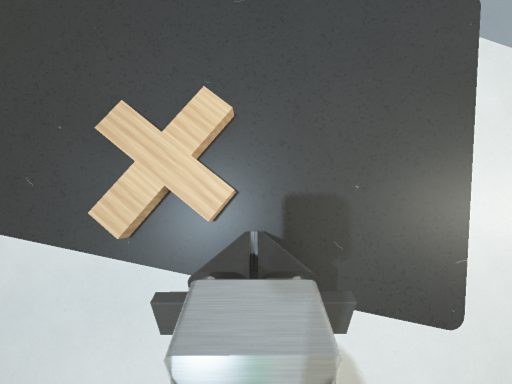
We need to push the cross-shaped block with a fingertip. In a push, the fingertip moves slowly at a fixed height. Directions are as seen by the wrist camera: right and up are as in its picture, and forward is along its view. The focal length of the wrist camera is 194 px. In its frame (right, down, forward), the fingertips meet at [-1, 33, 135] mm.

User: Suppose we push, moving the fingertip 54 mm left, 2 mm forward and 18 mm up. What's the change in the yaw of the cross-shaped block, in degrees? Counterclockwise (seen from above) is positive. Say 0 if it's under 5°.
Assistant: -19

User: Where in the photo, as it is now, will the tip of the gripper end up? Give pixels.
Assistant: [177, 212]
